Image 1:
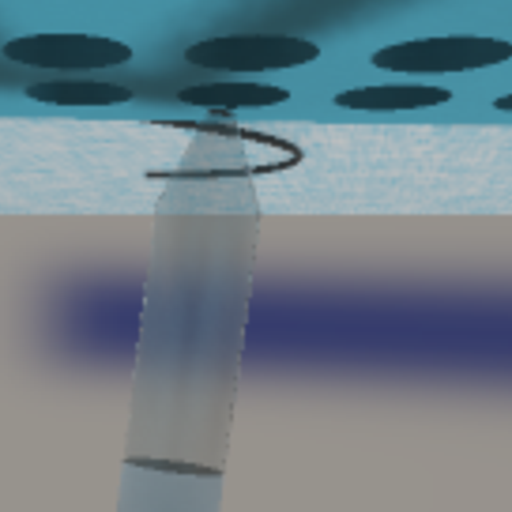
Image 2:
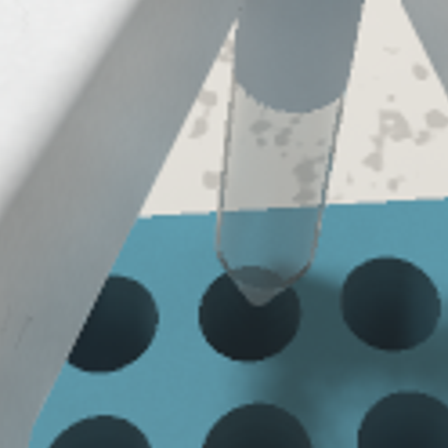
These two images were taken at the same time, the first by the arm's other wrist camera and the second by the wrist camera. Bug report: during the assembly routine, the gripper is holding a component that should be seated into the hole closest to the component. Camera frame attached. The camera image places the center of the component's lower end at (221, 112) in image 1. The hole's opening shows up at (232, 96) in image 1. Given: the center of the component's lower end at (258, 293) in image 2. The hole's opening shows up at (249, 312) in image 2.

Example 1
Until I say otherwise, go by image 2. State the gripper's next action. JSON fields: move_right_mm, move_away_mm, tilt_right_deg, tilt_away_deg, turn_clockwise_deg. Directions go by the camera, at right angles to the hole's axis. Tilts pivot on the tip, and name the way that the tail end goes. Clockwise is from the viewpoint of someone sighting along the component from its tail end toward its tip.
{"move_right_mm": -1.1, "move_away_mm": -1.7, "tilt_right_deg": -5, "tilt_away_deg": 2, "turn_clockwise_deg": 0}
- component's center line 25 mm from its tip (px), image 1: (195, 305)
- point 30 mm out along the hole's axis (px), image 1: (218, 332)
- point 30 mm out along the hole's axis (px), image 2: (249, 170)
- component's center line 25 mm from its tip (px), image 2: (274, 181)
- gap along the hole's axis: 1.7 mm
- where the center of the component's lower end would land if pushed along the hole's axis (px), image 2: (258, 300)
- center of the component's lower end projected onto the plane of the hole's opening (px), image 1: (221, 99)
